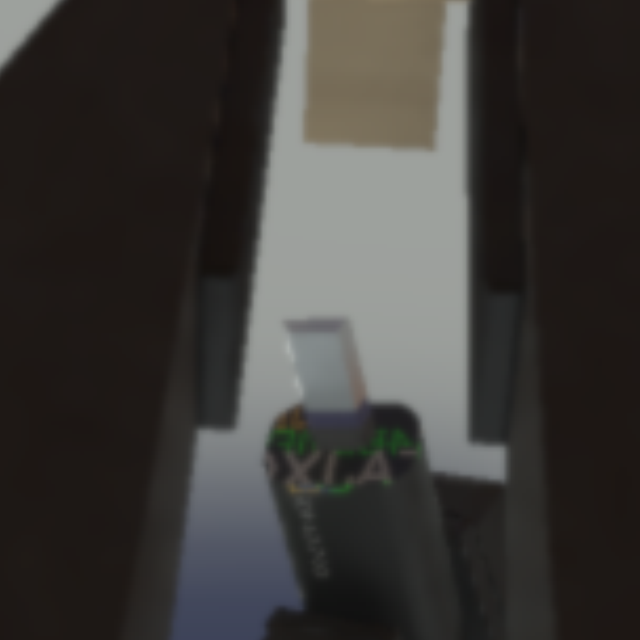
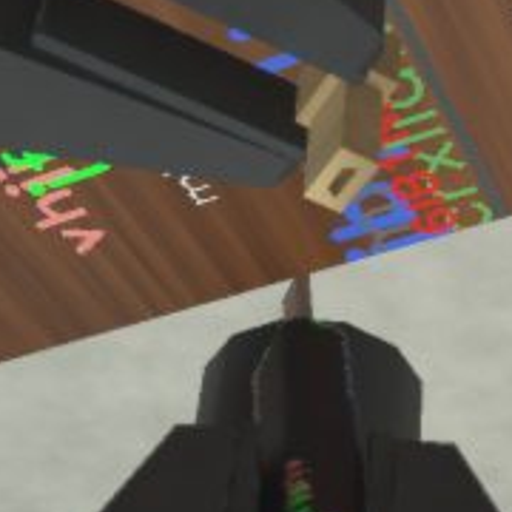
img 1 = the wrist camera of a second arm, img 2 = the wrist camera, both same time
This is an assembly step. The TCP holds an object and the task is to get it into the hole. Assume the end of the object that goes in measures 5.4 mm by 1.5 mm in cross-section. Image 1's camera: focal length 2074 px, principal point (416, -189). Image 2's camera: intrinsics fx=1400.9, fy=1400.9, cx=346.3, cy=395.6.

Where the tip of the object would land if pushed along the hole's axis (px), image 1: (321, 150)
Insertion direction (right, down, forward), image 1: [0.06, -0.86, -0.51]
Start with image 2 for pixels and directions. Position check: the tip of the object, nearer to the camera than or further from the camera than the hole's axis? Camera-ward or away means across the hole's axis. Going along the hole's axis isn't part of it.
Further
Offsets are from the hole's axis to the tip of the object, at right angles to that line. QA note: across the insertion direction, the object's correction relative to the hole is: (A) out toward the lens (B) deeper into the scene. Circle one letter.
A
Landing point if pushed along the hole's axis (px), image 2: (303, 187)
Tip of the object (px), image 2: (294, 289)
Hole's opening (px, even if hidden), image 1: (370, 123)
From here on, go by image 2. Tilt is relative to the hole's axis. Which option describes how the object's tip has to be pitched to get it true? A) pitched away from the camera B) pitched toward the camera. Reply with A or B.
B
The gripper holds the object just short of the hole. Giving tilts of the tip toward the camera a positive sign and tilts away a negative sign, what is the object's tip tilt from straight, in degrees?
-10°
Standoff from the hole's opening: 1.7 cm
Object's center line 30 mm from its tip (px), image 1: (377, 586)
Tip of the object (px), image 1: (313, 325)
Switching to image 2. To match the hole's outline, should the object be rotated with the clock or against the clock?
with
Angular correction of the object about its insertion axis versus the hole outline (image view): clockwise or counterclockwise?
clockwise
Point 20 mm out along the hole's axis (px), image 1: (358, 326)
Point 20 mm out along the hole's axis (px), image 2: (332, 304)
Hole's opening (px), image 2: (341, 181)
